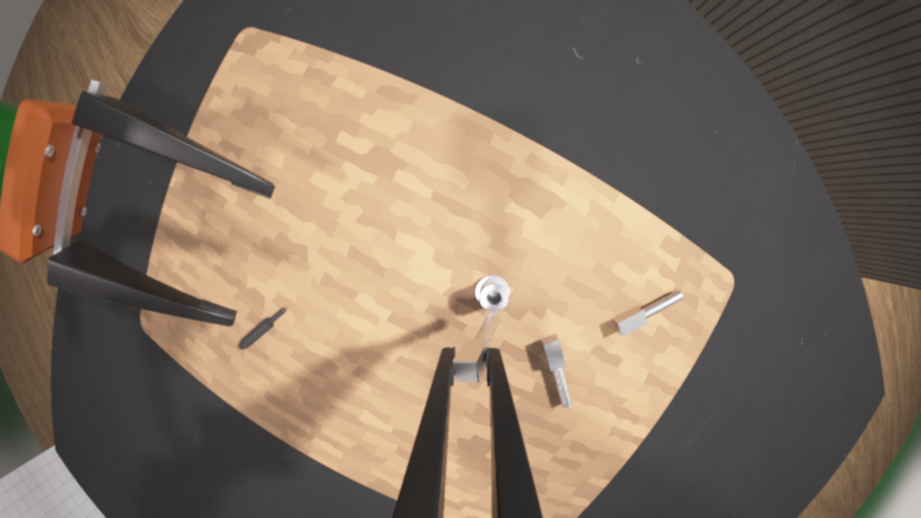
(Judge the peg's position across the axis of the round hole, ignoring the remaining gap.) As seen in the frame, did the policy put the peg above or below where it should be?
Below
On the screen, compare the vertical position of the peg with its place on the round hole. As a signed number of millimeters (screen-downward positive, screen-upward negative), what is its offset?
+9 mm
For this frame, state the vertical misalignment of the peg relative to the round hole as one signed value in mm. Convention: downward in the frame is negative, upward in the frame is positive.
-9 mm
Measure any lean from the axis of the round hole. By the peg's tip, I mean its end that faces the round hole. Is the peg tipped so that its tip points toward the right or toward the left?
Its tip points toward the right.
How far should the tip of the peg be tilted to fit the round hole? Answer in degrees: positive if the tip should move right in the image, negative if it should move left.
-16°
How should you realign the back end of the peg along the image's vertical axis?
Tilt it up
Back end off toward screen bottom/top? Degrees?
Toward screen bottom, 11°
